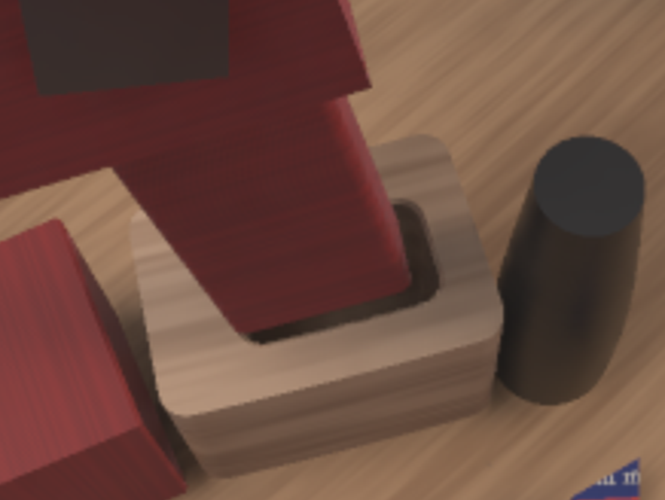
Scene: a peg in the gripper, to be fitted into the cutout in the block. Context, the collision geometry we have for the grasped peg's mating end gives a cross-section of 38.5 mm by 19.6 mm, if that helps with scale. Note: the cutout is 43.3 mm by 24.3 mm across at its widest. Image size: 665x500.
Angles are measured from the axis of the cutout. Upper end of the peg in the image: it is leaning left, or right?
left

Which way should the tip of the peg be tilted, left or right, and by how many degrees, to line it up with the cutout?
Left, 9 degrees

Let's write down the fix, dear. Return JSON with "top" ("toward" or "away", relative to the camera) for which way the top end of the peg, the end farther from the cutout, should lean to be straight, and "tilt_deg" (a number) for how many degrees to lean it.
{"top": "toward", "tilt_deg": 4}

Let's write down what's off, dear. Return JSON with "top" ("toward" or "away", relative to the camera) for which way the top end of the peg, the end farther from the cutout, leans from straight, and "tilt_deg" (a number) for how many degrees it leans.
{"top": "away", "tilt_deg": 4}

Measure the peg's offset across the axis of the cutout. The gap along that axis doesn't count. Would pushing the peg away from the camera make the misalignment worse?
No

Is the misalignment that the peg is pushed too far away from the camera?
No

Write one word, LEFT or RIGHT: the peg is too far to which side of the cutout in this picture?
LEFT

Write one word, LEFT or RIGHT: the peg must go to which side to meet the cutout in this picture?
RIGHT

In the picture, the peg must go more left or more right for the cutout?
More right

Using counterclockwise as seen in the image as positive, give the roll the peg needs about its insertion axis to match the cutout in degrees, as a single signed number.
4

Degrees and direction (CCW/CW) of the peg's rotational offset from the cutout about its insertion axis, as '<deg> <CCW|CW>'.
4 CW
